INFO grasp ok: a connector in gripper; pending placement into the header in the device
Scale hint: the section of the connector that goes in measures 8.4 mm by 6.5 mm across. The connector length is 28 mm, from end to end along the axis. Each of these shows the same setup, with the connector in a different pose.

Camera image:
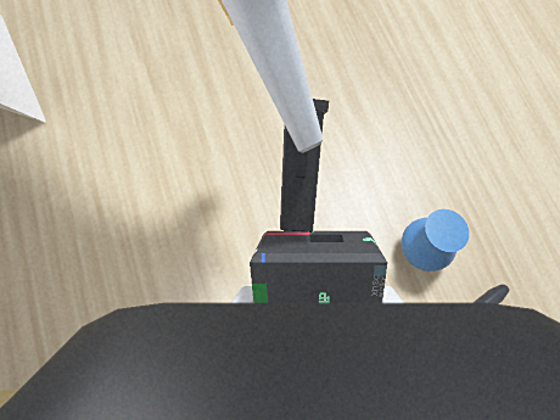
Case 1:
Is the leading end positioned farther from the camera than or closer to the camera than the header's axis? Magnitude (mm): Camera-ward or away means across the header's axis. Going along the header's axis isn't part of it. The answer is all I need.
1.8 mm closer
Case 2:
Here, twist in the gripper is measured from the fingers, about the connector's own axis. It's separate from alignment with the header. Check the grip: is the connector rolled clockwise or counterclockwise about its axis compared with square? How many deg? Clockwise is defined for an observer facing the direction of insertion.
0.1 degrees clockwise
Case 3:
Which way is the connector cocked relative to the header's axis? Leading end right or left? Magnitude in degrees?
5.1 degrees left
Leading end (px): (296, 228)
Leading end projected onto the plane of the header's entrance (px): (296, 240)
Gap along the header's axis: 3.3 mm

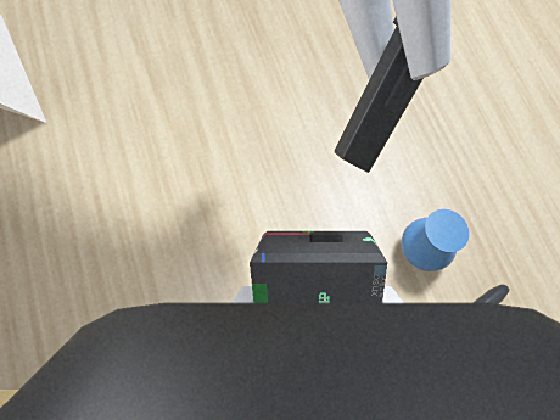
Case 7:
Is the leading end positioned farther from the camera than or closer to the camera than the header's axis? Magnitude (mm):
1.1 mm farther
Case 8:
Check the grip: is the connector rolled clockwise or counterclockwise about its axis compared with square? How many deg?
2.4 degrees counterclockwise
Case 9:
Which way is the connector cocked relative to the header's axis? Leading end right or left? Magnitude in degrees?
27.2 degrees left
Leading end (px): (350, 162)
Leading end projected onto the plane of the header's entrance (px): (346, 237)
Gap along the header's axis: 18.8 mm

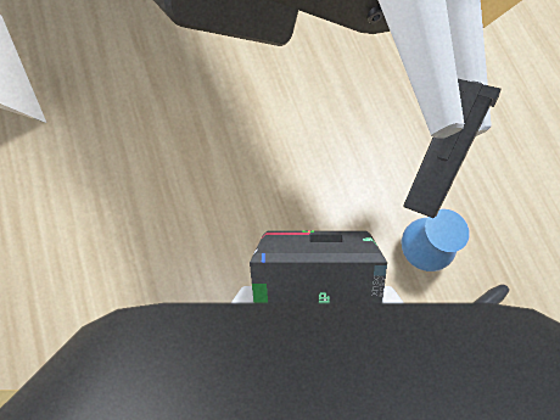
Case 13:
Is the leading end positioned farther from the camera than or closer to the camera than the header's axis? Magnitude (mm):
5.8 mm farther
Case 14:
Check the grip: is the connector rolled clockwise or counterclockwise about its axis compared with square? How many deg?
17.3 degrees counterclockwise
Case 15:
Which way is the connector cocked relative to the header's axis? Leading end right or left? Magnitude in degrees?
16.3 degrees left
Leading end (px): (419, 212)
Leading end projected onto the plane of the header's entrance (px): (415, 237)
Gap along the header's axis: 6.8 mm

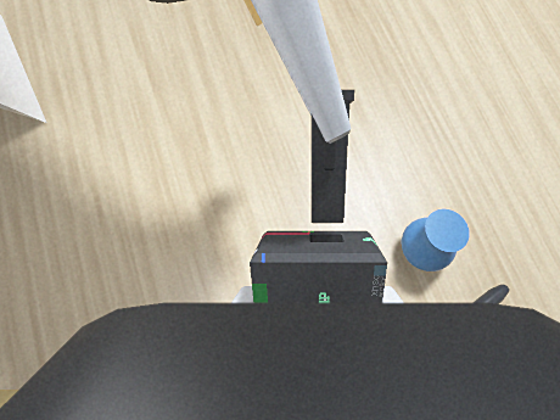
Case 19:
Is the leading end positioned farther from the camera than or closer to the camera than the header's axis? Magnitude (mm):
0.0 mm
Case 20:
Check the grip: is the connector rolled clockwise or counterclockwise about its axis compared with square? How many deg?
0.0 degrees
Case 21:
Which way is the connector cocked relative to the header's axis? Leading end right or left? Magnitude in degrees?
0.0 degrees
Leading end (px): (326, 220)
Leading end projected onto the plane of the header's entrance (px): (326, 238)
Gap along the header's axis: 4.8 mm

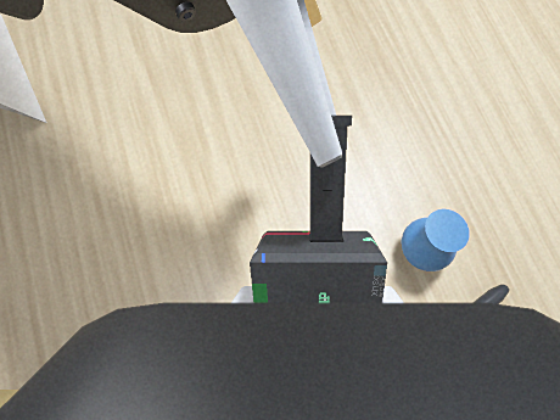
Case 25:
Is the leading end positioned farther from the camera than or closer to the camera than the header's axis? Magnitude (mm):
0.1 mm closer
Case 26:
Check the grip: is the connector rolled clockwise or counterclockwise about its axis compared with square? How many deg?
9.0 degrees counterclockwise
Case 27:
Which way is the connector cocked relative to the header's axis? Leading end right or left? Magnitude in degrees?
0.1 degrees left
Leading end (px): (325, 237)
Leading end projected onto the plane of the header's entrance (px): (325, 238)
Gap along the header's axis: 0.2 mm

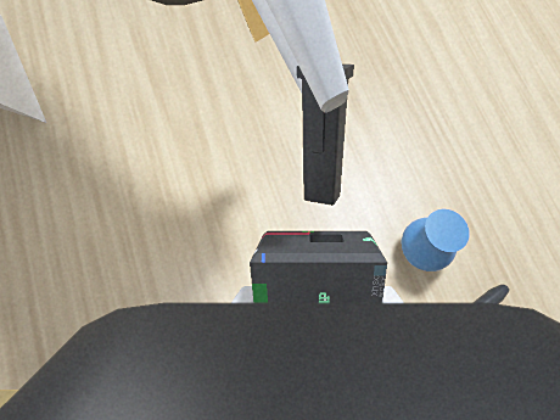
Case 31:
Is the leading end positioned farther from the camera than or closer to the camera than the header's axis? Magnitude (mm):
3.6 mm farther
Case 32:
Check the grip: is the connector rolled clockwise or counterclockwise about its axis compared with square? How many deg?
20.3 degrees clockwise
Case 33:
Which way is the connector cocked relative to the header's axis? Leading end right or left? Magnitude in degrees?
0.8 degrees left
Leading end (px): (322, 198)
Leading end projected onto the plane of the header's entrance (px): (321, 234)
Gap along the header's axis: 9.9 mm
